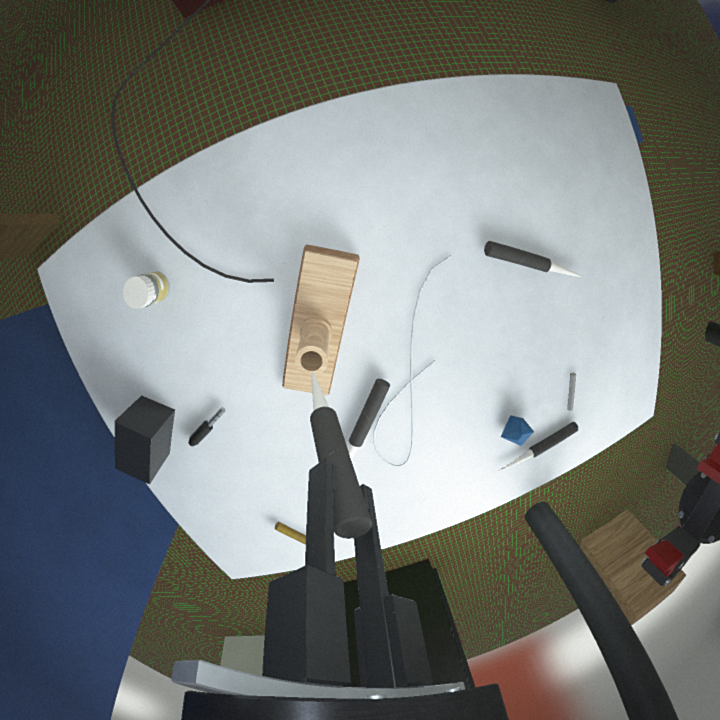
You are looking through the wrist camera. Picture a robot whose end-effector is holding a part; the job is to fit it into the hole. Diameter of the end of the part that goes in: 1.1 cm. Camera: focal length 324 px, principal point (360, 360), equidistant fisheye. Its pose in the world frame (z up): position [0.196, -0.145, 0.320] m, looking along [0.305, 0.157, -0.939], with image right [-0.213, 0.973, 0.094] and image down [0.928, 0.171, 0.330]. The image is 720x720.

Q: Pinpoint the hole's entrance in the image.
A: (311, 361)
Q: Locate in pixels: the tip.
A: (312, 372)
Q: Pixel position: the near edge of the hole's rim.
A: (312, 351)
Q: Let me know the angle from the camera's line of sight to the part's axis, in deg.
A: 30°
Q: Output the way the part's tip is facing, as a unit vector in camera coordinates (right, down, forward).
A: [-0.24, -0.45, 0.86]
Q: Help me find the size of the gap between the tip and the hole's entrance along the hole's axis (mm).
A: 9.6 mm
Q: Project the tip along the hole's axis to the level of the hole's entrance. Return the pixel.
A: (313, 366)
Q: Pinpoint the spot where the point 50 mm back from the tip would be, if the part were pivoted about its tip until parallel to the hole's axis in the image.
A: (307, 413)
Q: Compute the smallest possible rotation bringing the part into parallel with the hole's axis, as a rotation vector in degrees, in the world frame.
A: [10, 1, -1]
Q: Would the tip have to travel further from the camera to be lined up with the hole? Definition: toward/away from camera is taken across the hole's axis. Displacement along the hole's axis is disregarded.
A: no
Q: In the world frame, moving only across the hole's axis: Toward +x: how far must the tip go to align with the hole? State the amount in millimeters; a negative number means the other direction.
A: -3.7
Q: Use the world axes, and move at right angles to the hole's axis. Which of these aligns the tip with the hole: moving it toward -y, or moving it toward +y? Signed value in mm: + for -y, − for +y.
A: 2.0
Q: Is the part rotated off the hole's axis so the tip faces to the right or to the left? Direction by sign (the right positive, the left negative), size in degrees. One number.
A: -10
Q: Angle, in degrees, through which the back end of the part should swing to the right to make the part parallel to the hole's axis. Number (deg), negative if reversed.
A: -10
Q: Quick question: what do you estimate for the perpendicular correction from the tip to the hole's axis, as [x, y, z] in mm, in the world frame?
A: [-3.7, -2.0, 0.5]
